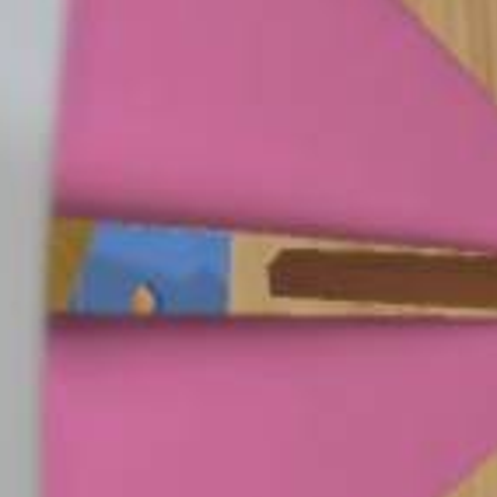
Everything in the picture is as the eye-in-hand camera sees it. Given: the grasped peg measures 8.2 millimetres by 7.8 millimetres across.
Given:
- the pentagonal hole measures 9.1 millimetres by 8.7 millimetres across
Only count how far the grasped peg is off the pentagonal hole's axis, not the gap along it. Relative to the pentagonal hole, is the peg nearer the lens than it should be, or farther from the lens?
Farther
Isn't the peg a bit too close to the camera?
No
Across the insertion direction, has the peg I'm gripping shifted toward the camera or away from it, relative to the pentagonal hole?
It has shifted away from the camera.
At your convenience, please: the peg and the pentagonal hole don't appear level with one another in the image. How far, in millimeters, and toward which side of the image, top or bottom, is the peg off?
Toward the top, 6.5 mm
